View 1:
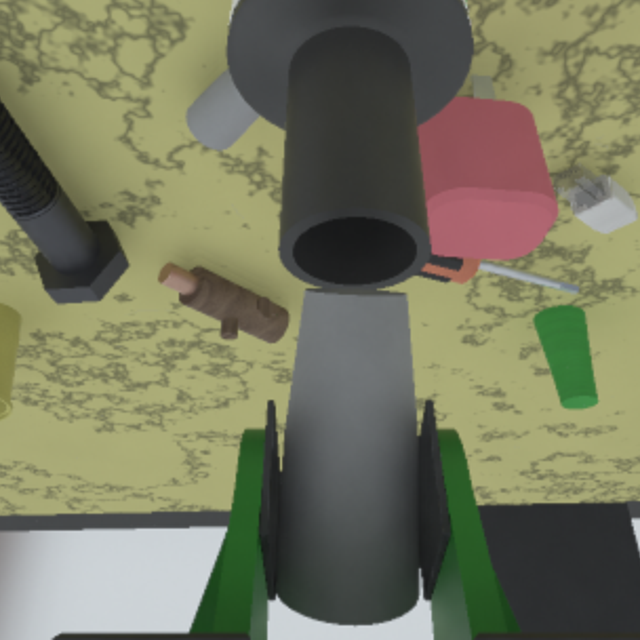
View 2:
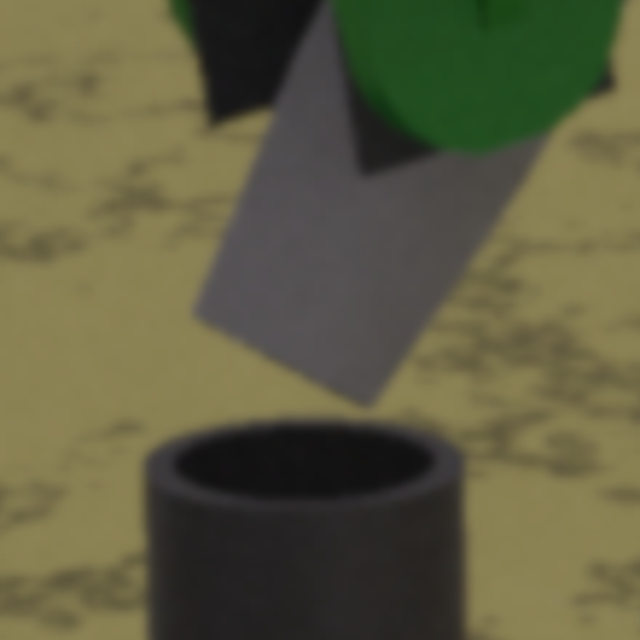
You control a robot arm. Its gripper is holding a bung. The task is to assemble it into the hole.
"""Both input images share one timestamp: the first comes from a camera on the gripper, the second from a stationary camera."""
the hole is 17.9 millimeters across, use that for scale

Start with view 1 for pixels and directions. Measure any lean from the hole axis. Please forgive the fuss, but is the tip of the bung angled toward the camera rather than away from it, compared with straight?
Yes
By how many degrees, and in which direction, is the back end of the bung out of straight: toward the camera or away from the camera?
33.2°, away from the camera
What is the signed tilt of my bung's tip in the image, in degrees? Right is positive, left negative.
3.5°
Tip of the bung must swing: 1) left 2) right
1
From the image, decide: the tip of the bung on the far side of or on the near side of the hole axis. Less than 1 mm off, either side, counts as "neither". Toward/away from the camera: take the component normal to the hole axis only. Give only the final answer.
near side
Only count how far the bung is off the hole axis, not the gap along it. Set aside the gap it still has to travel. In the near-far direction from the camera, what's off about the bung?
It's too near the camera.
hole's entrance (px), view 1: [354, 253]
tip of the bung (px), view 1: [355, 291]
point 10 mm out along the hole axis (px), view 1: [356, 316]
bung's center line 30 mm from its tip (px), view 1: [348, 528]
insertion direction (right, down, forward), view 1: [0.01, -0.76, 0.65]
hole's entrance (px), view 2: [303, 461]
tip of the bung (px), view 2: [280, 363]
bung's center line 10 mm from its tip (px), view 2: [350, 231]
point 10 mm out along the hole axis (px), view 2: [301, 318]
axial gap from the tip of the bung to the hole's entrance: 7.2 mm
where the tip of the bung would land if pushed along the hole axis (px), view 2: [282, 466]
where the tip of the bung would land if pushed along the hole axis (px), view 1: [354, 246]
